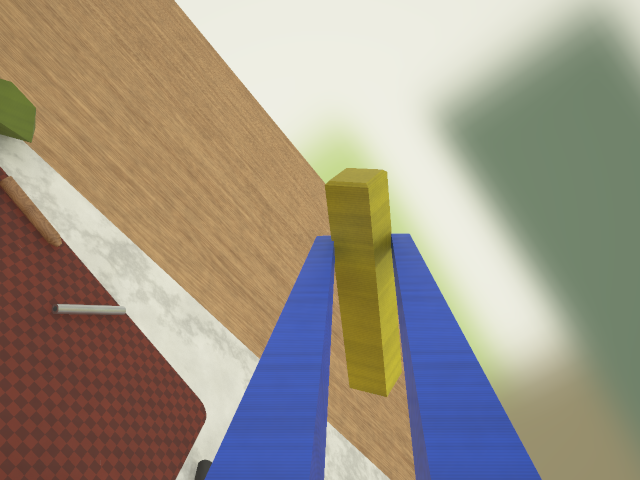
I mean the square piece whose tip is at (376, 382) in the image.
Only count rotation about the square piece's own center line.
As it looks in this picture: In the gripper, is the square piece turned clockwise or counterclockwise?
Clockwise

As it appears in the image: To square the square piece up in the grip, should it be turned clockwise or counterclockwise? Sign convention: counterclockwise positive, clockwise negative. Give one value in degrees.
25.2

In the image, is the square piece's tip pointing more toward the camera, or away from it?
Away

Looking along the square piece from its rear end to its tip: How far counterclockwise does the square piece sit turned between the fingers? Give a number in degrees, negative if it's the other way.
-25.2

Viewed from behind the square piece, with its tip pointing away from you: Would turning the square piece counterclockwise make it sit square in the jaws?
Yes
